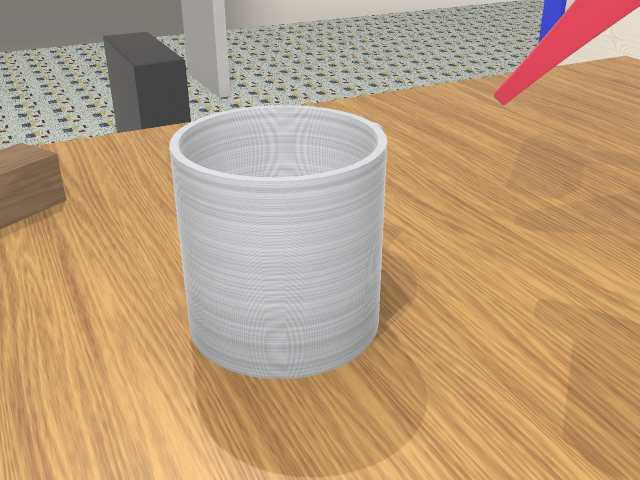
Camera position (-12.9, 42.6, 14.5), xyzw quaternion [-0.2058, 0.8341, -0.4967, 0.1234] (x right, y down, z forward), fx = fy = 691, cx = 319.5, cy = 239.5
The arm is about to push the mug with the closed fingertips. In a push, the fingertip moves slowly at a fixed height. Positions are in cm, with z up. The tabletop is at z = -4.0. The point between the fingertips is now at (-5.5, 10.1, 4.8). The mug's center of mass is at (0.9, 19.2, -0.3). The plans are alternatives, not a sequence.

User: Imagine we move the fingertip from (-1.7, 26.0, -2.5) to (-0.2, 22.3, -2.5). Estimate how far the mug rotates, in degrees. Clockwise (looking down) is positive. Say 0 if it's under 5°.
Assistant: 0

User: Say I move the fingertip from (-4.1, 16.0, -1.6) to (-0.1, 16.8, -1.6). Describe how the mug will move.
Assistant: It slides, and turns counterclockwise by about 15° (seen from above).

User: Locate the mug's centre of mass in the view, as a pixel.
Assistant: (290, 243)

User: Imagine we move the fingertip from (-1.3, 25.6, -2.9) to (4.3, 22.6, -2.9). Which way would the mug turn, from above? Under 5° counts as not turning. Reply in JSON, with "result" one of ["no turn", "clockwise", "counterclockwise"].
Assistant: {"result": "clockwise"}

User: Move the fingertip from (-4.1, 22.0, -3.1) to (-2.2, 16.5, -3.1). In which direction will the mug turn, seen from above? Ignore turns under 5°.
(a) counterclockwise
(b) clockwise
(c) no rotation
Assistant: a

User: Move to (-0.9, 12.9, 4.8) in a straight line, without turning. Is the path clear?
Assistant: Yes

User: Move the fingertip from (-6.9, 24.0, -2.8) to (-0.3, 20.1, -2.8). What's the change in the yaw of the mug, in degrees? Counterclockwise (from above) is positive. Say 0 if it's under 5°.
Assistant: 0

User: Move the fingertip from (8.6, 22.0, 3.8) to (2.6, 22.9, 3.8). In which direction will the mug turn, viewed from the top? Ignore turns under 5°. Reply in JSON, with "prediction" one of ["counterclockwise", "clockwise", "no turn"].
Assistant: {"prediction": "counterclockwise"}

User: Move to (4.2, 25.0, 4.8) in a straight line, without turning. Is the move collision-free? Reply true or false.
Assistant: false

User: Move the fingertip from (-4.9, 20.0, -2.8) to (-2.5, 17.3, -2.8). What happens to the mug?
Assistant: It slides, and turns counterclockwise by about 10° (seen from above).
